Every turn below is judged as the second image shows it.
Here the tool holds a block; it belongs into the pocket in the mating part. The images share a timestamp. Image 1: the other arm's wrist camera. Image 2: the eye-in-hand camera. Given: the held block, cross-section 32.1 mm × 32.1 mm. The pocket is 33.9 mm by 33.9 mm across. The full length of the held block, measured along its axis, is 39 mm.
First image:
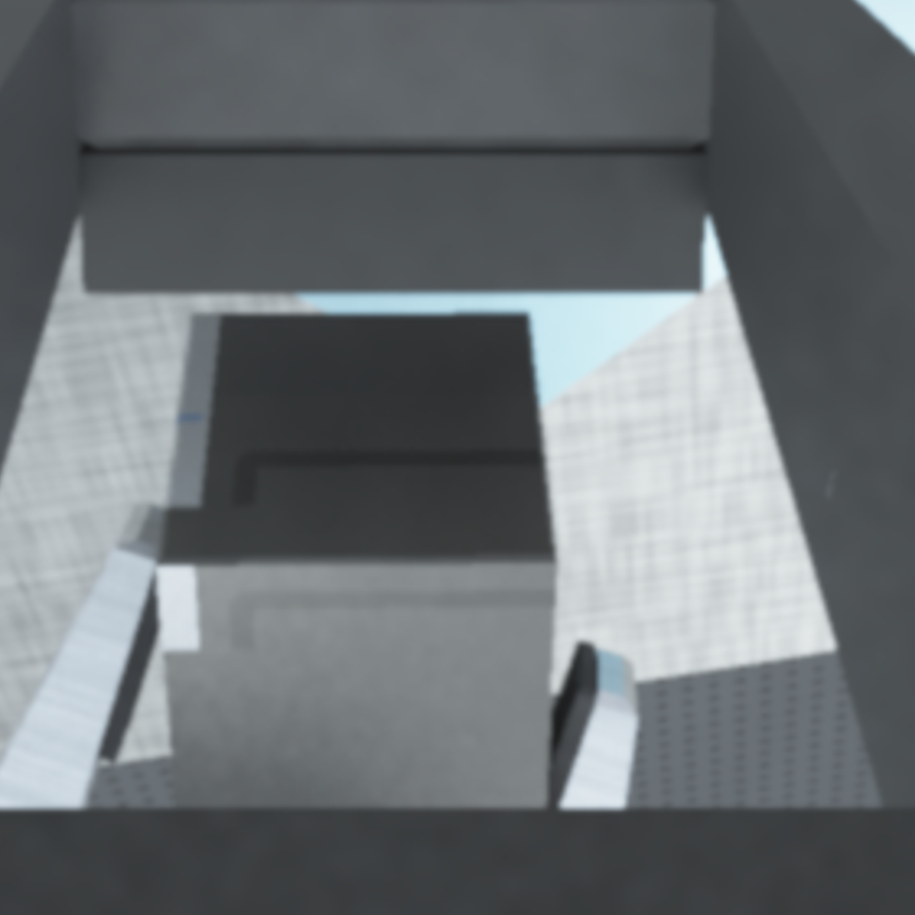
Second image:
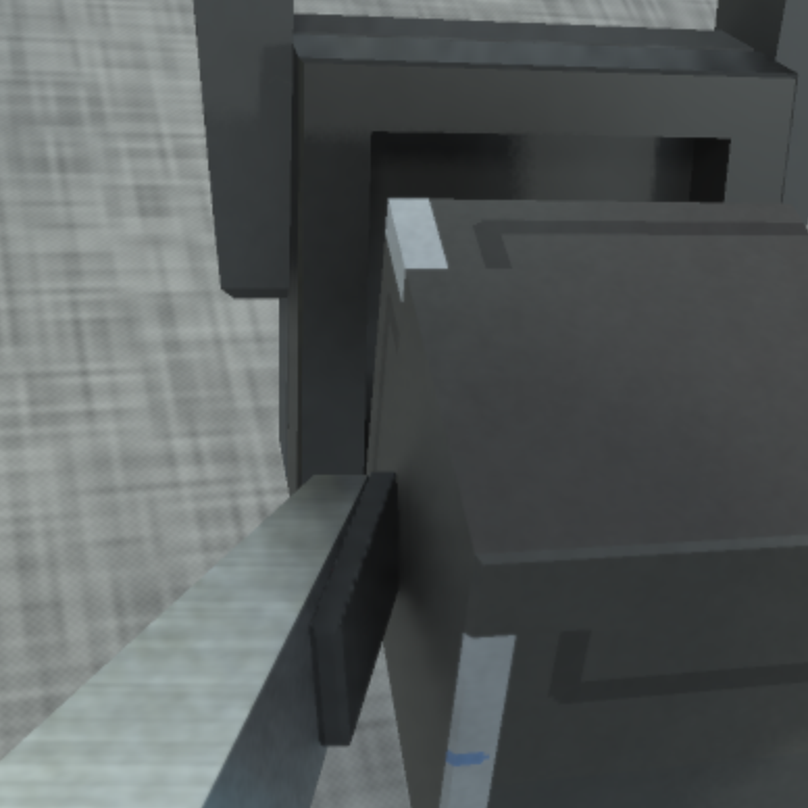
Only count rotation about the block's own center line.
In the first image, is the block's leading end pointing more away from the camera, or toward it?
Toward

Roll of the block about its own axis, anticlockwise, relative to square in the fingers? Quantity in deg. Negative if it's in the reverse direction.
-10
